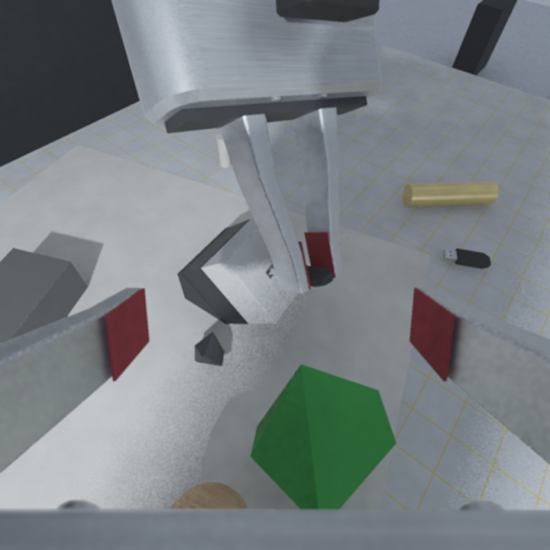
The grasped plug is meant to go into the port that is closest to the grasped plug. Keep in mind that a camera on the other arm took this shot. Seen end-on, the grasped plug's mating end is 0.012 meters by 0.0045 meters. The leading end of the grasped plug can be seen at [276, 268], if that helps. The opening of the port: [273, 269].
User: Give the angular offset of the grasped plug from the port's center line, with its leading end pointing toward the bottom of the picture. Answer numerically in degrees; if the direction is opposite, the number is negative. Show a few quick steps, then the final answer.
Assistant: Leading end at [276, 268]
30 mm back along its center line: [310, 275]
If it were straight, that would be at [304, 263]
The difference has a component of 13.2 px toward the bottom of the picture
At about 1.51 px/mm, that's 13.2 / 1.51 = 8.7 mm
Its tail end leans asin(8.7 / 30) = 17° that way, so its leading end points toward the top of the picture
Final answer: -17

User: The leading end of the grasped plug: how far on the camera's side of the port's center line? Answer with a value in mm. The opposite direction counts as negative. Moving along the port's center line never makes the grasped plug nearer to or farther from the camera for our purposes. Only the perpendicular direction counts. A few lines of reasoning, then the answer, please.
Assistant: Leading end at [276, 268], port at [273, 269]
Gap along the axis ≈ 3.7 mm
Pushed straight in, it lands at [273, 269]
Its miss has a component of 0.0 px nearer to the camera
Scale that way ≈ 1.08 px/mm
Offset = 0.0 / 1.08 = 0.0 mm
Final answer: 0.0

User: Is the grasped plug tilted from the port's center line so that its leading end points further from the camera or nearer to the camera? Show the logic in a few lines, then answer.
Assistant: Leading end at [276, 268]
30 mm back along its center line: [310, 275]
If it were straight, that would be at [304, 263]
The difference has a component of 5.4 px further from the camera
At about 1.11 px/mm, that's 5.4 / 1.11 = 4.9 mm
Its tail end leans asin(4.9 / 30) = 9° that way, so its leading end points nearer to the camera
Final answer: nearer

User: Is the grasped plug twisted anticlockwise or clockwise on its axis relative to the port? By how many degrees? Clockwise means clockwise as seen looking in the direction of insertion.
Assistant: clockwise, 24 deg

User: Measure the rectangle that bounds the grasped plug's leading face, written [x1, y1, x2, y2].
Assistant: [270, 263, 281, 274]

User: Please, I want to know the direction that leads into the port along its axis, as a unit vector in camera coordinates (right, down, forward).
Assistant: [-0.61, 0.10, 0.78]

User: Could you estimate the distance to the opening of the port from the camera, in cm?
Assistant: 26.0 cm

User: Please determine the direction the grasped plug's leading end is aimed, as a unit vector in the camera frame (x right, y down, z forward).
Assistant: [-0.76, -0.16, 0.63]
